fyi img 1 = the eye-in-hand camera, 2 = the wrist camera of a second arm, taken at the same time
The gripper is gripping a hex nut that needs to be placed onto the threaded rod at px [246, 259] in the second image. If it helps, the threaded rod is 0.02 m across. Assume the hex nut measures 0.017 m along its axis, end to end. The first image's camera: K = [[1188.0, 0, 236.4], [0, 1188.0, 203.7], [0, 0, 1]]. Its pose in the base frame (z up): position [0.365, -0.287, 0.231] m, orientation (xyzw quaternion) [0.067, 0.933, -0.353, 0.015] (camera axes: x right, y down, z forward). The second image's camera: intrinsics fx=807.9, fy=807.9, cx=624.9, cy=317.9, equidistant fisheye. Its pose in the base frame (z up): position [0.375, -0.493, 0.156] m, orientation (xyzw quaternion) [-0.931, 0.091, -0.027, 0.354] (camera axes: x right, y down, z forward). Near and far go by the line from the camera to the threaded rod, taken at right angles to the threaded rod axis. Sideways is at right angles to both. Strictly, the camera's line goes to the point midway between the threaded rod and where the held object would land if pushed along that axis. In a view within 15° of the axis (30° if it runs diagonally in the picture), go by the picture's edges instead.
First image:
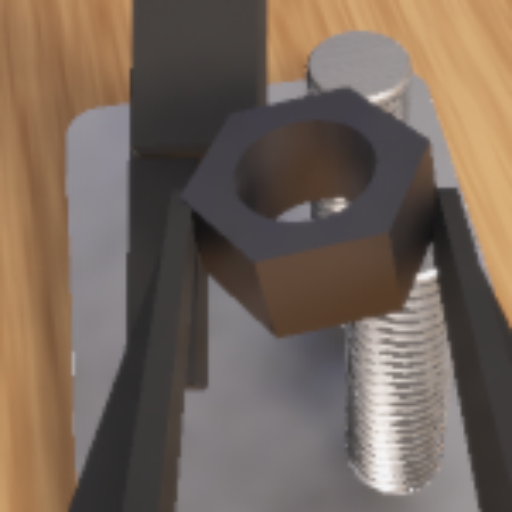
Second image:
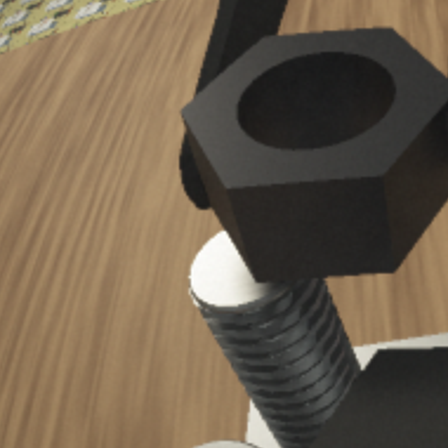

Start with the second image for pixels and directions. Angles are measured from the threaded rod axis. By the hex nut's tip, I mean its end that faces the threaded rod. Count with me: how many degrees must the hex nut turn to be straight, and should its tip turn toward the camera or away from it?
7 degrees, toward the camera.

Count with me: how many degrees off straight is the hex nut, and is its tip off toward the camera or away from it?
7 degrees, away from the camera.

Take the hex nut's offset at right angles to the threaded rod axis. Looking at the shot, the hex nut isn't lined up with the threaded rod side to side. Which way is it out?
Right
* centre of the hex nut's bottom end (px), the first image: [322, 247]
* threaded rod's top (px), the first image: [404, 230]
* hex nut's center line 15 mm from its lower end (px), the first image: [306, 178]
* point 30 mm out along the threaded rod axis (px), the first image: [411, 95]
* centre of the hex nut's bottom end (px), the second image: [331, 193]
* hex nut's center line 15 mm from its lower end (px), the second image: [317, 109]
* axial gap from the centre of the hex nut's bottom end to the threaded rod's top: 0.0050 m
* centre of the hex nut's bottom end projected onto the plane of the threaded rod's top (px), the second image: [340, 219]
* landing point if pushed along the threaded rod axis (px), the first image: [323, 267]

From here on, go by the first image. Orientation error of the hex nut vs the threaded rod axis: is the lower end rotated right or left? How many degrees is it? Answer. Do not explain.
right, 8°

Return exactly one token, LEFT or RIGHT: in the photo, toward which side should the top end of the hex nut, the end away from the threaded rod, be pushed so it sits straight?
RIGHT
